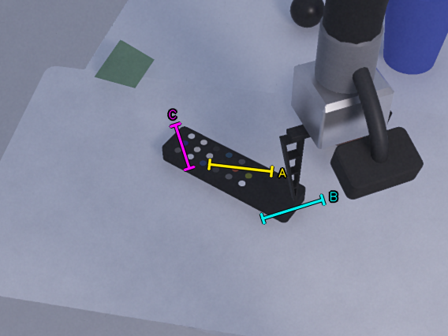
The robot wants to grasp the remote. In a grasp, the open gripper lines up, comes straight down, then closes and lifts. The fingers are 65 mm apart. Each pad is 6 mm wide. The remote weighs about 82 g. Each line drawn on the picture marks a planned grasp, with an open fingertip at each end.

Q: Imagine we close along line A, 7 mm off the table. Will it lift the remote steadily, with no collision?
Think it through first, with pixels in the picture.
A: Open fingertips: [209, 164] and [271, 171]
Way in: a finger hits the remote at [208, 161].
Answer: No
